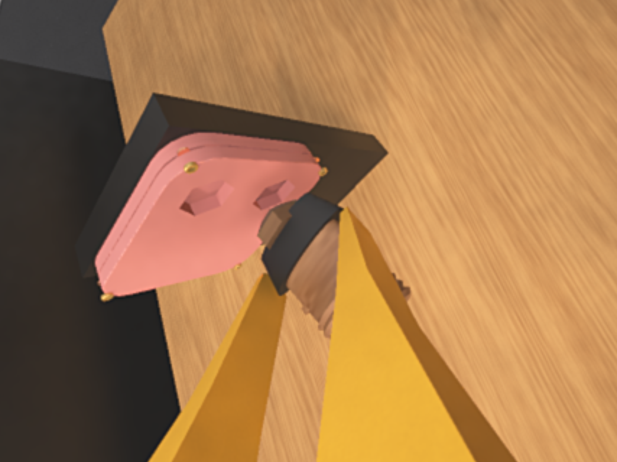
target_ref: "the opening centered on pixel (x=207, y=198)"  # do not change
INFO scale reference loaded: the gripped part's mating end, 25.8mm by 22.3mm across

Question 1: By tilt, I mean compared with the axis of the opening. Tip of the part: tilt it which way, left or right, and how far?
12° to the right
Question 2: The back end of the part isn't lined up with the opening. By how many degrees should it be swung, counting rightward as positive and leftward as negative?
-12°
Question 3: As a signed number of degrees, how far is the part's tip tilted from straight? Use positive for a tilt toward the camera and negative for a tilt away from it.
-6°
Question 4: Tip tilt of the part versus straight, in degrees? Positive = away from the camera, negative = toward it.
+6°
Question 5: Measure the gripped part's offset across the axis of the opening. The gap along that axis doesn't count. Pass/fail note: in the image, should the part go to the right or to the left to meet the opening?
To the left
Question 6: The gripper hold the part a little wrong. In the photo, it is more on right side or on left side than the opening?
Right side
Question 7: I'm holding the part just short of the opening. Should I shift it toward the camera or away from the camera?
I should shift it toward the camera.
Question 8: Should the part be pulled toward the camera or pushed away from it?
pulled
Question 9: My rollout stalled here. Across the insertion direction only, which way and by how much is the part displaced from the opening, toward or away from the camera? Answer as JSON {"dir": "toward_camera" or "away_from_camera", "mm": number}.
{"dir": "away_from_camera", "mm": 2.3}
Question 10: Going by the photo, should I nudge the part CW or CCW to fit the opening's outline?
Nudge it 7° CCW.
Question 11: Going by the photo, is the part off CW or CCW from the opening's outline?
It's off 7° CW.
